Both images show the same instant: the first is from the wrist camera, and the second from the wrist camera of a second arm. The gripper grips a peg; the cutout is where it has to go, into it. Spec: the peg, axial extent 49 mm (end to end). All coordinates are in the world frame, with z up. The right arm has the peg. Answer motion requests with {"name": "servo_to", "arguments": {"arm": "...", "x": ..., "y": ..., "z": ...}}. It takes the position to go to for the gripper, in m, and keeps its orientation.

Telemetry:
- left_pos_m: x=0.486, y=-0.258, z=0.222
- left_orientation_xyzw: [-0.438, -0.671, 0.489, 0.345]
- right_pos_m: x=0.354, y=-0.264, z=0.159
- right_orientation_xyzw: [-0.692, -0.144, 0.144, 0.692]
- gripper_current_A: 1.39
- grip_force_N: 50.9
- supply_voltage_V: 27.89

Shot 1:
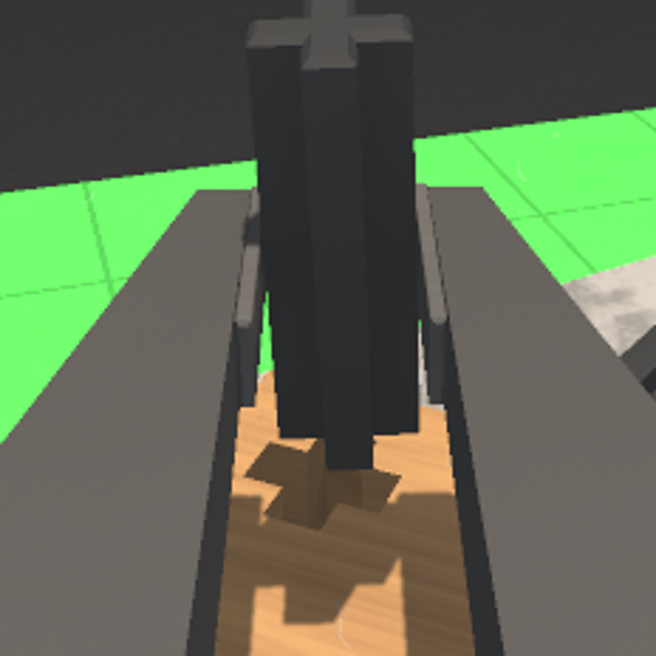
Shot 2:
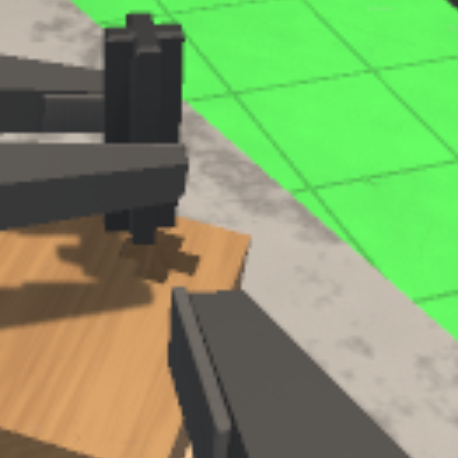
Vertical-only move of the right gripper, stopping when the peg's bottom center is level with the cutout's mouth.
{"name": "servo_to", "arguments": {"arm": "right", "x": 0.354, "y": -0.264, "z": 0.147}}
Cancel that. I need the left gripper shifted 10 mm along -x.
{"name": "servo_to", "arguments": {"arm": "left", "x": 0.476, "y": -0.258, "z": 0.222}}
